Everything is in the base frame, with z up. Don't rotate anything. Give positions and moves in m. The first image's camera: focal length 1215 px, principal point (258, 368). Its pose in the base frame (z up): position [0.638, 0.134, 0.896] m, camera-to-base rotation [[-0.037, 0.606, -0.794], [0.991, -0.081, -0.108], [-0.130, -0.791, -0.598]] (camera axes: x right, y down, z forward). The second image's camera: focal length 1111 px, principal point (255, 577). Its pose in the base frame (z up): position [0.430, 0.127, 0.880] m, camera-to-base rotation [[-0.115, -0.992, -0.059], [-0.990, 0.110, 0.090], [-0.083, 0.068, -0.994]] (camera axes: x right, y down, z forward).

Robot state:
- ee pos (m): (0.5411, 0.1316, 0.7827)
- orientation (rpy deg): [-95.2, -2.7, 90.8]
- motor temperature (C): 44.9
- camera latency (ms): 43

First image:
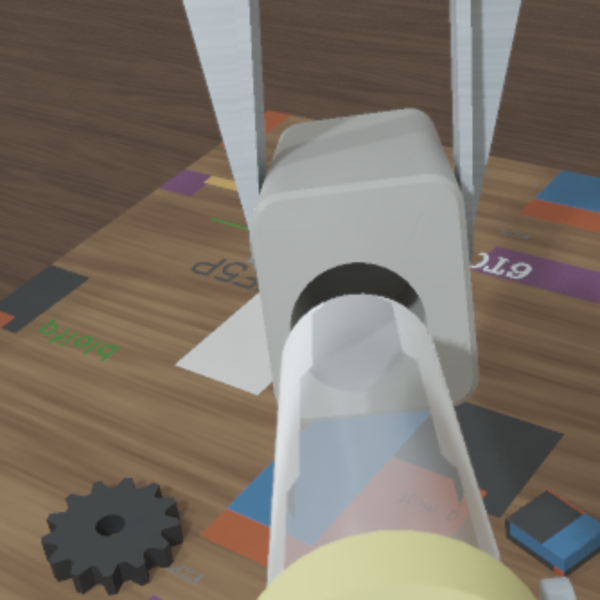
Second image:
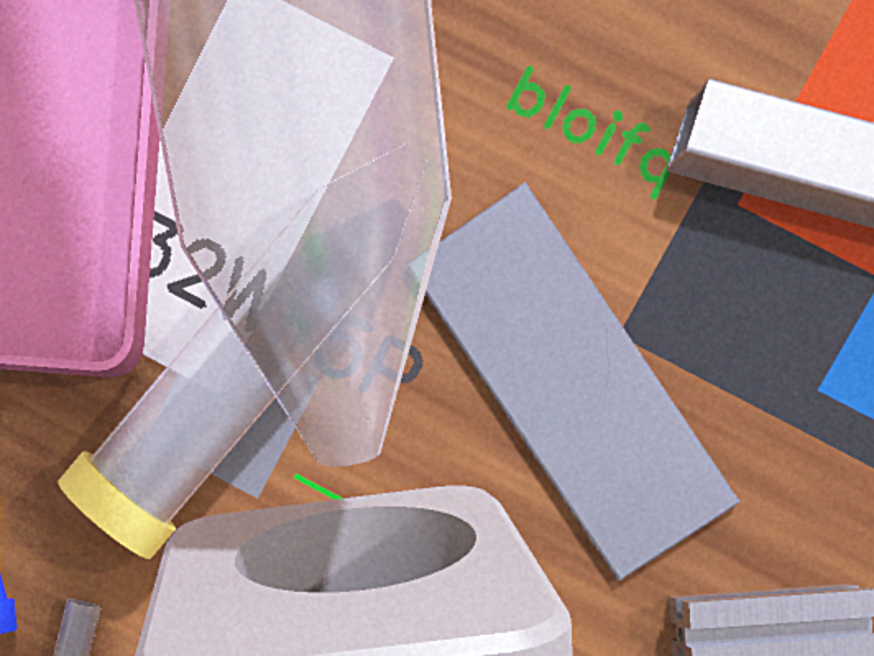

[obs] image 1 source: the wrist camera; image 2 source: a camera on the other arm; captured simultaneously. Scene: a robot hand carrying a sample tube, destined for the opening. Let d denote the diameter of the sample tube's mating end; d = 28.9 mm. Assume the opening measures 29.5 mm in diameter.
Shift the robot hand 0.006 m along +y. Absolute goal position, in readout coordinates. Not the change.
(0.5411, 0.1376, 0.7827)

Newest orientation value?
[-95.2, -2.7, 90.8]
